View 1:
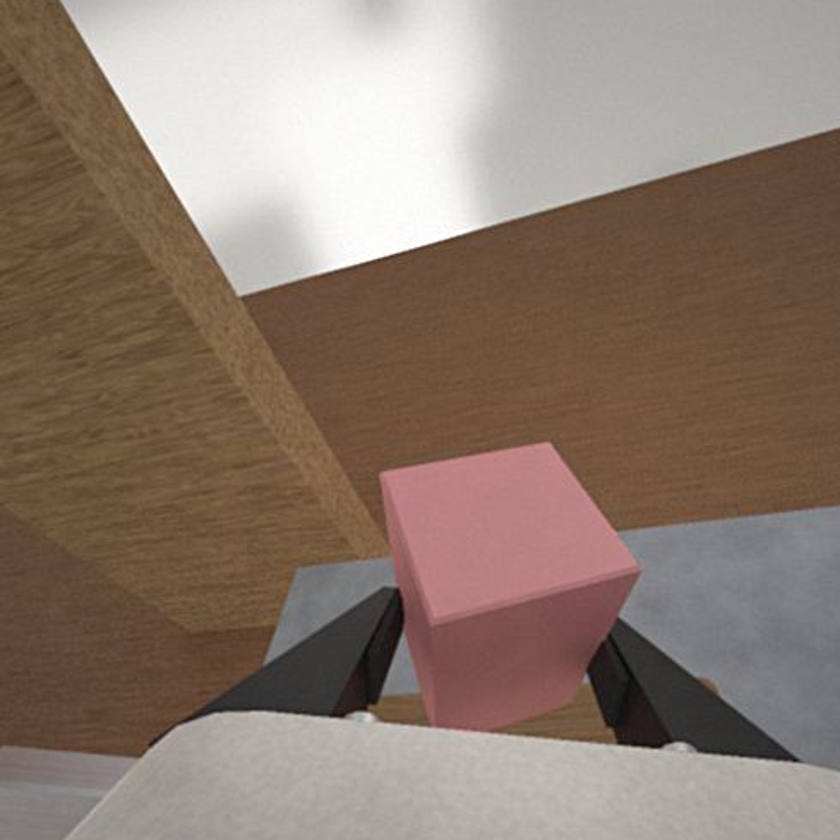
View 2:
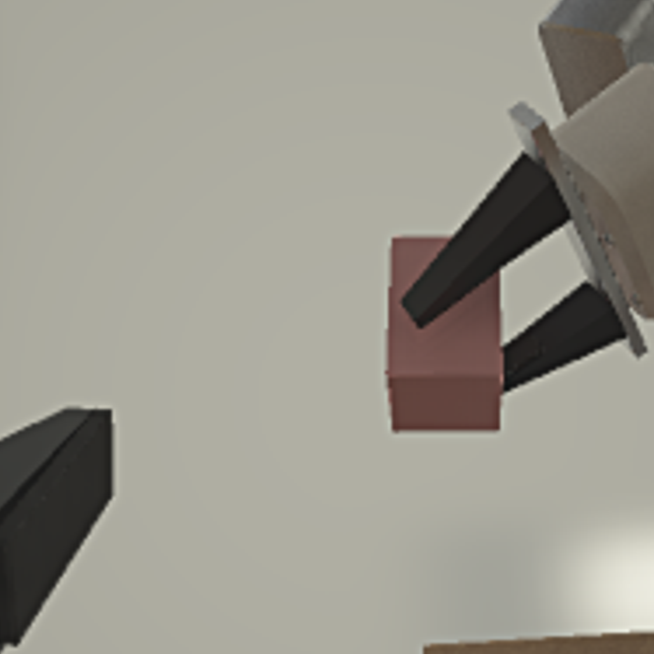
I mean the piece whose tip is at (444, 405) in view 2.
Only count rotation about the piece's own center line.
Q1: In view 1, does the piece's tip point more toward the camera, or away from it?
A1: Away
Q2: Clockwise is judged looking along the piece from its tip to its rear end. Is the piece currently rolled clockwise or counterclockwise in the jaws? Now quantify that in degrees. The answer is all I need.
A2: Clockwise, 23°
